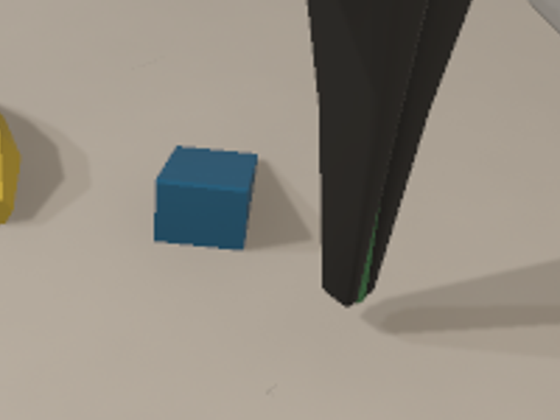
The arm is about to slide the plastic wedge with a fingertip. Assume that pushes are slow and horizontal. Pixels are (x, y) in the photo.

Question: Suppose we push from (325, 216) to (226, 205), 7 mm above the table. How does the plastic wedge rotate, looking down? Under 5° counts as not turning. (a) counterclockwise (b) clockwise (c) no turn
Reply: b
